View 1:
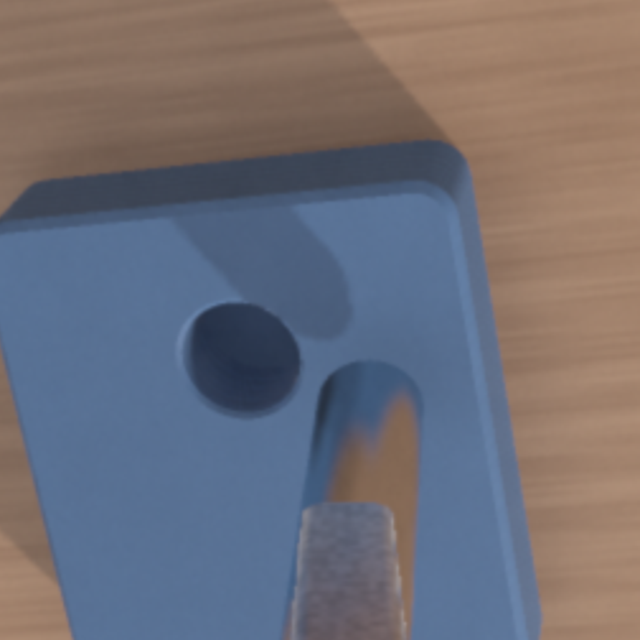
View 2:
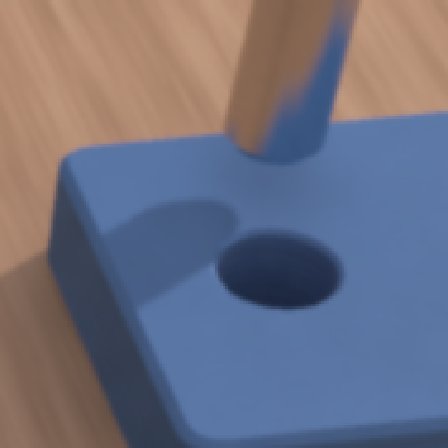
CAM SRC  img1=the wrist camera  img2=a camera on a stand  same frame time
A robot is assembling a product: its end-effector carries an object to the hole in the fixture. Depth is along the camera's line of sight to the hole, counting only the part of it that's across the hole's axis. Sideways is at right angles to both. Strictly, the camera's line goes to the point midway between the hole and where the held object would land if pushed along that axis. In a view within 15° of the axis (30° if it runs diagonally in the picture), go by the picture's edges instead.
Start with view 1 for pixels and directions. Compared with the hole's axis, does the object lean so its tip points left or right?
left
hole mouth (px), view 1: (239, 359)
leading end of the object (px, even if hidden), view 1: (371, 398)
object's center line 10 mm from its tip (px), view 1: (363, 467)
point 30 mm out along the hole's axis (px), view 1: (145, 551)
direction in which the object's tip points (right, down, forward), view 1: [0.06, -0.37, 0.93]
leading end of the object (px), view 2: (270, 146)
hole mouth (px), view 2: (277, 268)
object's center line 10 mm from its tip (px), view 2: (295, 45)
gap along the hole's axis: 4 mm
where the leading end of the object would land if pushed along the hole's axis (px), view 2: (263, 184)
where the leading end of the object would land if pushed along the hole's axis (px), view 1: (378, 375)
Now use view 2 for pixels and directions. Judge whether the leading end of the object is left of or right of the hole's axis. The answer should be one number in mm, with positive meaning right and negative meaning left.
-3
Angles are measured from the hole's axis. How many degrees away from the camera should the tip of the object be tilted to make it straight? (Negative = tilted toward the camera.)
7°
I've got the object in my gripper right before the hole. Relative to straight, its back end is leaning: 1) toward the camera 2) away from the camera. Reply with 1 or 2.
2
